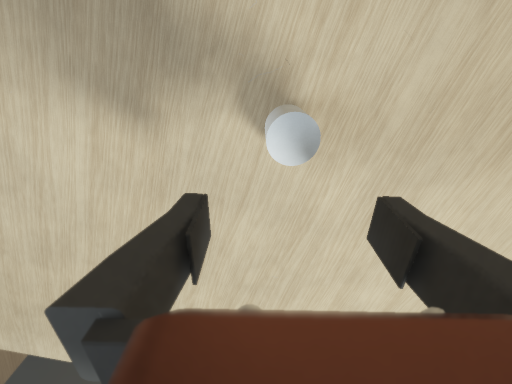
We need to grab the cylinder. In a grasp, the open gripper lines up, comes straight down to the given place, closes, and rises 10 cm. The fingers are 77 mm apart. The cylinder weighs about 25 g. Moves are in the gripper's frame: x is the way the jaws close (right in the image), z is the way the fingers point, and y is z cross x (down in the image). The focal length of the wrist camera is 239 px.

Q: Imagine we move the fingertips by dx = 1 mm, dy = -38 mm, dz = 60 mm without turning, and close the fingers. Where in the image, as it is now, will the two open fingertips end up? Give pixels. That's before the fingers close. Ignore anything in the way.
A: (224, 113) and (346, 115)

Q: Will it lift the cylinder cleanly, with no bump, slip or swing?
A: Yes.
